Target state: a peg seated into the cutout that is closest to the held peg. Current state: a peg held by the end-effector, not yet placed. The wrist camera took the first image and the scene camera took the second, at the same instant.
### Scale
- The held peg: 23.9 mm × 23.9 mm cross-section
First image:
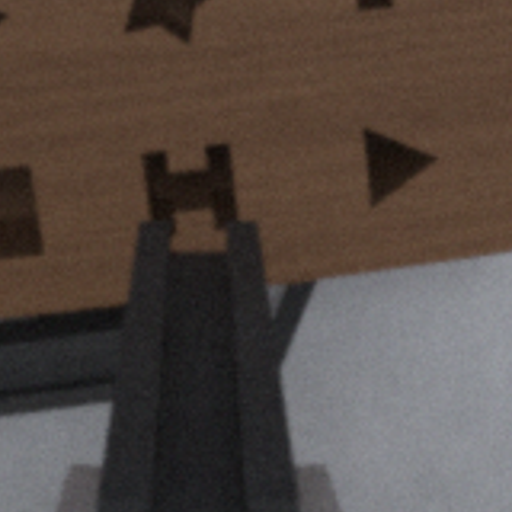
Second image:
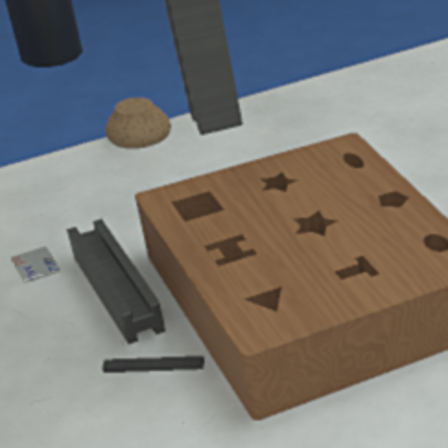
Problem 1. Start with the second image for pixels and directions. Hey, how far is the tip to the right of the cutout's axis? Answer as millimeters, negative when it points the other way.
3.7

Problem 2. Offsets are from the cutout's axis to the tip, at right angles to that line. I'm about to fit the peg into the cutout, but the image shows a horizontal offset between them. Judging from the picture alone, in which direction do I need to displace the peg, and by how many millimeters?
Left, 3.7 mm.

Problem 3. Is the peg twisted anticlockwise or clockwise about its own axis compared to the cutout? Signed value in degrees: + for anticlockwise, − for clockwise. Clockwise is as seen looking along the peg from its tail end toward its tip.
-7.1

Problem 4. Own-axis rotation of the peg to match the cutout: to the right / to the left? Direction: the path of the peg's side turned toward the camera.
right

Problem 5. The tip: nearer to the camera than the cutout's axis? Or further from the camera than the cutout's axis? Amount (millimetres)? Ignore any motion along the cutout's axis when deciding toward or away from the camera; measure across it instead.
further, 0.2 mm

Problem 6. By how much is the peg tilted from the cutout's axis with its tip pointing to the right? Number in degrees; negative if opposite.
2.8

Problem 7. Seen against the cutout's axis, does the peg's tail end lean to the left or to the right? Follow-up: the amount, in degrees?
left, 2.8°

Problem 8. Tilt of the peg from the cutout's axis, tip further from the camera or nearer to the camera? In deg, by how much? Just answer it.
nearer, 0.7°
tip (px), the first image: (198, 274)
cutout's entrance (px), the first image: (190, 190)
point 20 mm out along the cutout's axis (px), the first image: (191, 209)
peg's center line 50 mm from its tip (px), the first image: (198, 380)
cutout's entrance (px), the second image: (230, 249)
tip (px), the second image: (217, 122)
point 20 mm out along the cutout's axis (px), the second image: (226, 222)
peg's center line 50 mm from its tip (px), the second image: (199, 37)
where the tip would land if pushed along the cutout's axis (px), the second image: (236, 248)
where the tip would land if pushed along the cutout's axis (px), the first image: (192, 177)

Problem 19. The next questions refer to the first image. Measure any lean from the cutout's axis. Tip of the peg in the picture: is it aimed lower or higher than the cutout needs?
higher

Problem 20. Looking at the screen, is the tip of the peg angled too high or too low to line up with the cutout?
Too high
